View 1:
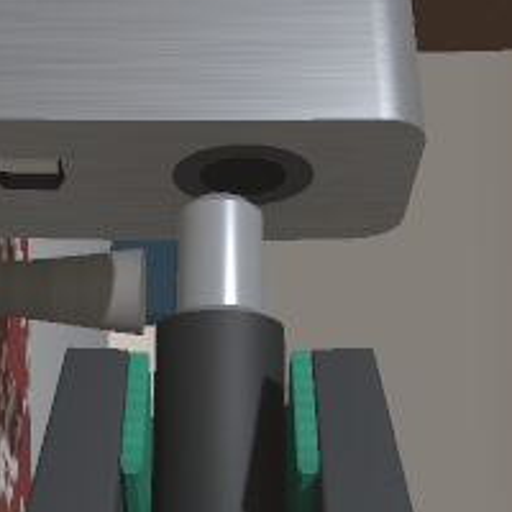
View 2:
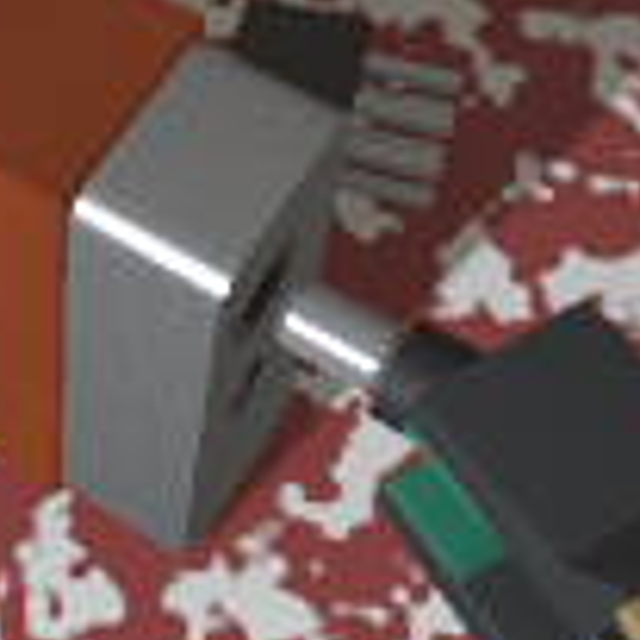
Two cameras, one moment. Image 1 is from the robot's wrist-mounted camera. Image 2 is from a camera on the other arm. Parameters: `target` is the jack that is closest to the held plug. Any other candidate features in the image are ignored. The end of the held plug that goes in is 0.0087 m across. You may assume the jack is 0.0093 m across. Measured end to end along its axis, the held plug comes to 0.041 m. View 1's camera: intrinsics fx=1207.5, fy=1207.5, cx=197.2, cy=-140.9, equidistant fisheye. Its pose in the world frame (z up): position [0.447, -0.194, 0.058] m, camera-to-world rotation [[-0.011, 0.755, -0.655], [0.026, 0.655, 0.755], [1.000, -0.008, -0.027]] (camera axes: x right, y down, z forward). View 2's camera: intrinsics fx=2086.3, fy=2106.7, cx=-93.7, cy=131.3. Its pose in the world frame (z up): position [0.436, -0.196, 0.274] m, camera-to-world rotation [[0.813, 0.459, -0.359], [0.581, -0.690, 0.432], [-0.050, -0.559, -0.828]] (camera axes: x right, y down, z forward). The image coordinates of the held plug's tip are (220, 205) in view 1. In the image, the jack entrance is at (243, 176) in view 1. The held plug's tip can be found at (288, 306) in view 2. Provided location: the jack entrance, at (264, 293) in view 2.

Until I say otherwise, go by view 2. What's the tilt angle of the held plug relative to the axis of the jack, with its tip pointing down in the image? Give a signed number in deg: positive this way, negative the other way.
0
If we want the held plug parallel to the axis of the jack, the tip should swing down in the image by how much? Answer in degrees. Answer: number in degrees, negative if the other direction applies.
0
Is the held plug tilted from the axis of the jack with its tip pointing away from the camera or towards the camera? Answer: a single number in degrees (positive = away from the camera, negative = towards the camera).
0
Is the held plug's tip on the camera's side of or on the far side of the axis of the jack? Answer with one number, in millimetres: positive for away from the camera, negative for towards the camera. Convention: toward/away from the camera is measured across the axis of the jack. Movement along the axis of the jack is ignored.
2.7
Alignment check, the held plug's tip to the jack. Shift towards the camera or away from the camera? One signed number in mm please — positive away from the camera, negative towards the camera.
-2.7
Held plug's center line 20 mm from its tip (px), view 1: (219, 387)
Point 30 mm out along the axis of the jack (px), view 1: (244, 454)
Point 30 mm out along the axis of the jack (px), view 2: (497, 424)
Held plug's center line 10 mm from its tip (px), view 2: (363, 349)
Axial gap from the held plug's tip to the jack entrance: 2.7 mm
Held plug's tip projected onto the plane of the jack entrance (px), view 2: (268, 295)
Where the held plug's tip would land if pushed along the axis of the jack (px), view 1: (220, 182)
